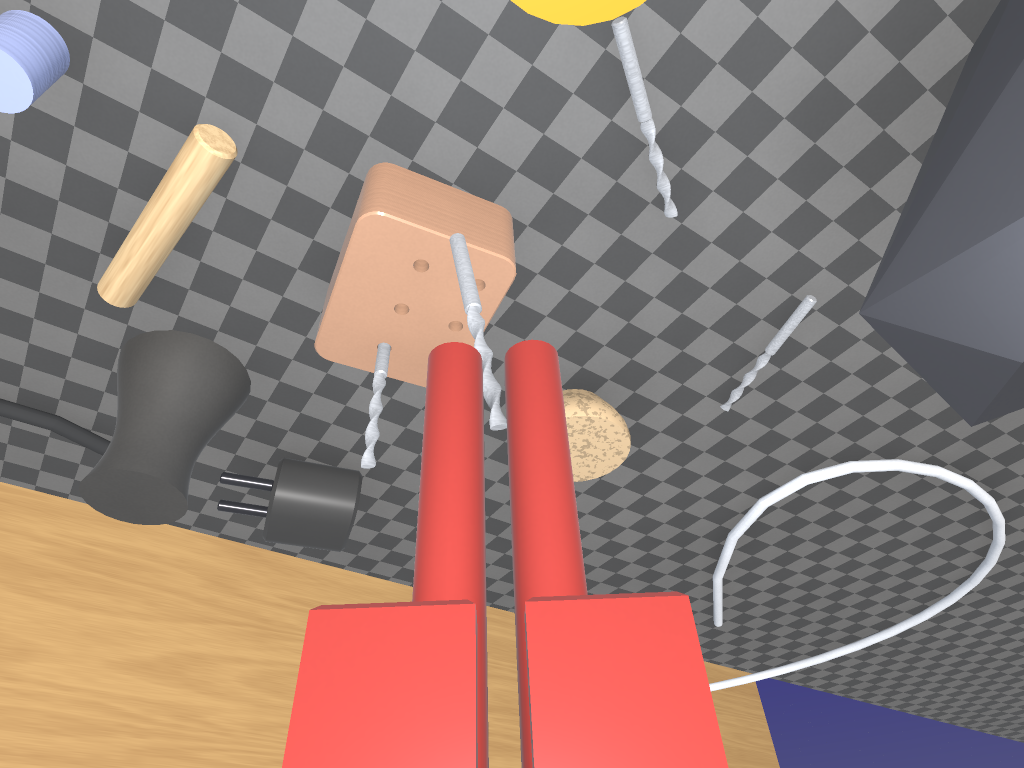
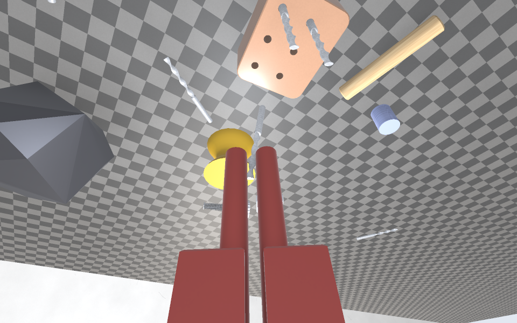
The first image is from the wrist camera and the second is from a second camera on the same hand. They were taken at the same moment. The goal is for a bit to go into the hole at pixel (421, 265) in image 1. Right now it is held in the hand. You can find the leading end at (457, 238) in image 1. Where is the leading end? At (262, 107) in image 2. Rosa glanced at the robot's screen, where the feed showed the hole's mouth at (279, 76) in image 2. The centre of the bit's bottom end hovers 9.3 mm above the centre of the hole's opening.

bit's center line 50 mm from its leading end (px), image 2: (251, 172)
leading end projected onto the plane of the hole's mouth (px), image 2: (261, 97)
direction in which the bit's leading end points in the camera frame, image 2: [0.11, -0.72, 0.69]

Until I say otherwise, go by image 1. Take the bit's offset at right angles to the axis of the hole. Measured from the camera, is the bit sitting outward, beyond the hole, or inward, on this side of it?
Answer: Inward
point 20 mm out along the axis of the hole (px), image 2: (283, 96)

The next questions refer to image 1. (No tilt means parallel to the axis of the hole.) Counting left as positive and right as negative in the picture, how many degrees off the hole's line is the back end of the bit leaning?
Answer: -8.9°

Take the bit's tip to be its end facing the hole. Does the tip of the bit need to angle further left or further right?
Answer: Further right
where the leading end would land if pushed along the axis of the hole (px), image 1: (457, 215)

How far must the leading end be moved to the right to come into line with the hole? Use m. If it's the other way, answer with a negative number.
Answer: -0.0079

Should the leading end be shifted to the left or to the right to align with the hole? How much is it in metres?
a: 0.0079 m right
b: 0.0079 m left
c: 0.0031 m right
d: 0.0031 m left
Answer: b
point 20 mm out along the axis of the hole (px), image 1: (416, 319)

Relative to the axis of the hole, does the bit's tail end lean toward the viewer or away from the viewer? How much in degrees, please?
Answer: away, 0.7°

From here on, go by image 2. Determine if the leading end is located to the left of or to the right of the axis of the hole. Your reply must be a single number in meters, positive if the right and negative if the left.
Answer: -0.0118

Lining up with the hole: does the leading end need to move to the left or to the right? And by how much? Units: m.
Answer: right, 0.0118 m
